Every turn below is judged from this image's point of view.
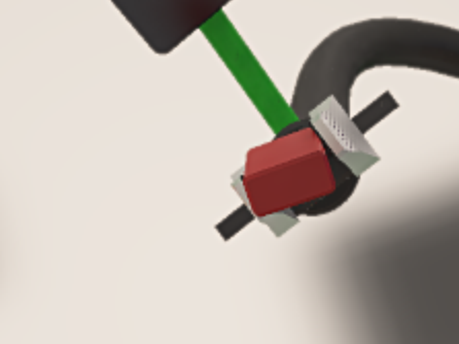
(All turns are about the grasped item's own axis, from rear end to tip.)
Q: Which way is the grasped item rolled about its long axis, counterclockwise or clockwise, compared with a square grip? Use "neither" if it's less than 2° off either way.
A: clockwise
